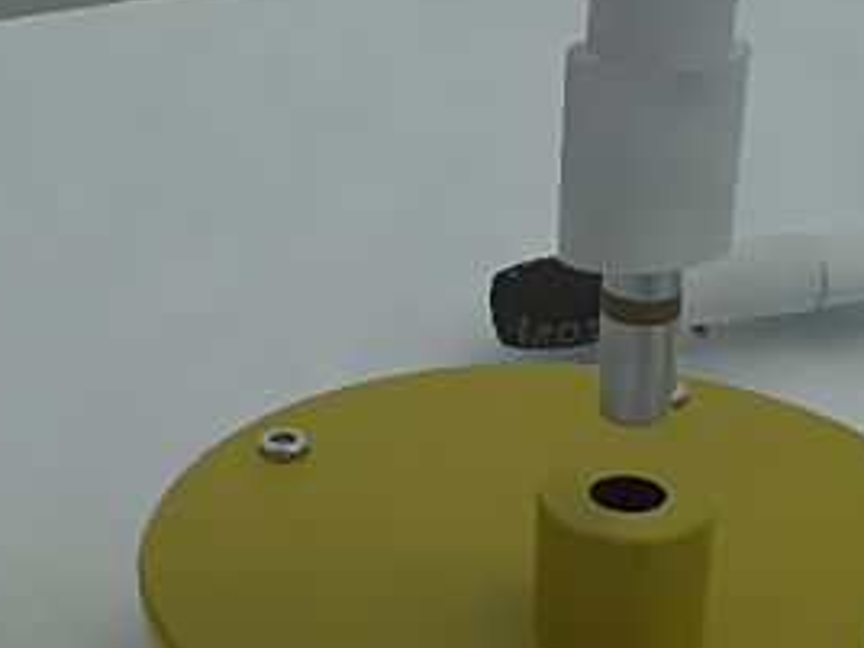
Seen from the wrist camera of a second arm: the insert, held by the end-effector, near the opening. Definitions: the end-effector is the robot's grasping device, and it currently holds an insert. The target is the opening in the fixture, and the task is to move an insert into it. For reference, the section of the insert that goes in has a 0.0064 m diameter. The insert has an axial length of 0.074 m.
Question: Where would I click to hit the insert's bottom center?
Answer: [633, 412]
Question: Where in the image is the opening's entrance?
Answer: [627, 493]
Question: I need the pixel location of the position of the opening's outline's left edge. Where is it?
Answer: [590, 491]
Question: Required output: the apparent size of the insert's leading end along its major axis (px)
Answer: 67 px
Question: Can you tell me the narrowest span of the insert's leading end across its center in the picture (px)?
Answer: 30 px
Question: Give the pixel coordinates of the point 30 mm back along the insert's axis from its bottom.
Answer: [660, 31]
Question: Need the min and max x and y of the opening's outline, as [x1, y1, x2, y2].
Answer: [590, 476, 665, 511]
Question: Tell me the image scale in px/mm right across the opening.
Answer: 11.4
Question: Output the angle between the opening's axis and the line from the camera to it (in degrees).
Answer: 62°
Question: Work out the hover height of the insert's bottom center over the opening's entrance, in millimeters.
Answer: 10.2 mm
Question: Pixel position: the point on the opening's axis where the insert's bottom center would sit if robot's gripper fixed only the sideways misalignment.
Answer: [635, 385]
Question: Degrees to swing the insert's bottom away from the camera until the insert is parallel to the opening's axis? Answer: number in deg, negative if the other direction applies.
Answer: 0
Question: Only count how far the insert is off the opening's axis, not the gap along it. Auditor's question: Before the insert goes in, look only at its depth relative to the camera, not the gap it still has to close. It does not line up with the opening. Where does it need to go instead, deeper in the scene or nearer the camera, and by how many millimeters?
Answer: Deeper in the scene, 5.2 mm
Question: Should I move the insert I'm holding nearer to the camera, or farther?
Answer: I should move it farther.
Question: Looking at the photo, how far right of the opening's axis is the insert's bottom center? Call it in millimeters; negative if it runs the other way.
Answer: 0.0
